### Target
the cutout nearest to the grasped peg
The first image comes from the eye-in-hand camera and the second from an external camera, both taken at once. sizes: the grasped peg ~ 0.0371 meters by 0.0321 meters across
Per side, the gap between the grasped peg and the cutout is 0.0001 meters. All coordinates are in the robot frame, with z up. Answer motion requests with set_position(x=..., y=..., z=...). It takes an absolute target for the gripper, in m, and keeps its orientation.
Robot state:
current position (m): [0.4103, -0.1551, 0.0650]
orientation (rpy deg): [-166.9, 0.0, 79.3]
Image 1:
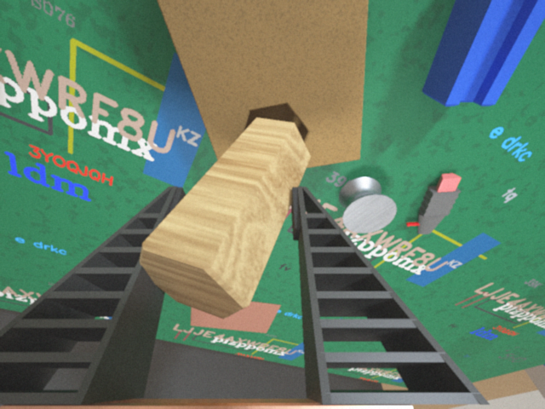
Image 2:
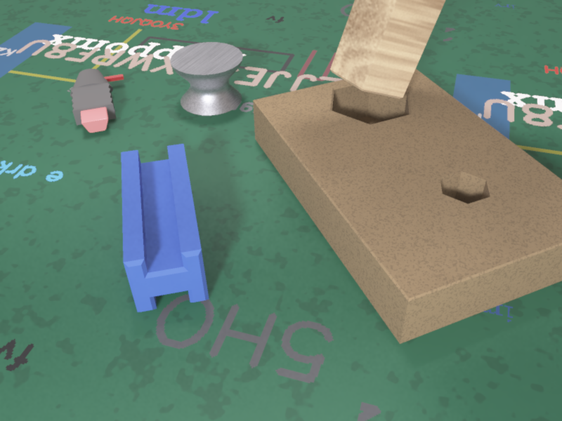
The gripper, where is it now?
[0.4103, -0.1551, 0.0650]
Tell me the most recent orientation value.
[-166.9, 0.0, 79.3]
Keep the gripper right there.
set_position(x=0.4103, y=-0.1551, z=0.0650)
